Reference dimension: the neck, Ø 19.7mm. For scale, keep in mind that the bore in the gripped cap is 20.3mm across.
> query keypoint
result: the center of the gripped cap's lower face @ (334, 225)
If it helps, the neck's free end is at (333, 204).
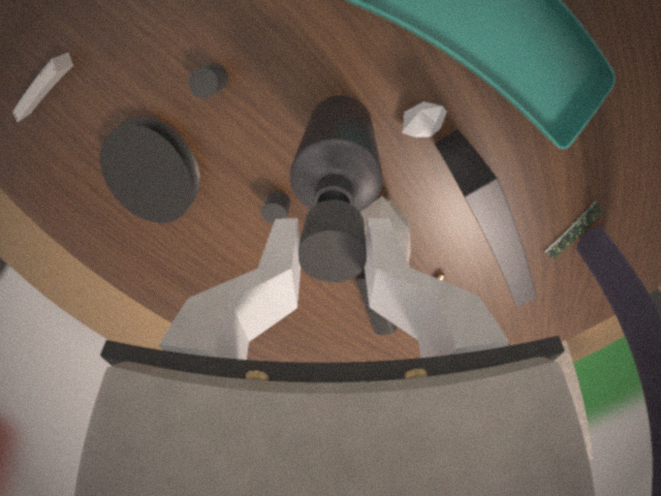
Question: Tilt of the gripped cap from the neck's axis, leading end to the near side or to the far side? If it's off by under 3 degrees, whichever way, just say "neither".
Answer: far side
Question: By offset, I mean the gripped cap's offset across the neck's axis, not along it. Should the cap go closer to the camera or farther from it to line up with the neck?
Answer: Farther
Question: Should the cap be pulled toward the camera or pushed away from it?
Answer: pushed
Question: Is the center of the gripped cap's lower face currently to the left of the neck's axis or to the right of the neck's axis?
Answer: right
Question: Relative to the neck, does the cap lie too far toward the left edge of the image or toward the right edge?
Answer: It lies too far toward the right edge.
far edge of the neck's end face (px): (332, 220)
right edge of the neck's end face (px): (354, 206)
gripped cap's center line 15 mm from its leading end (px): (332, 248)
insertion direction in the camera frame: [0.07, -0.72, 0.69]
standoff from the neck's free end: 18 mm
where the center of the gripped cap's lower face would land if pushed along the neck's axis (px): (336, 200)
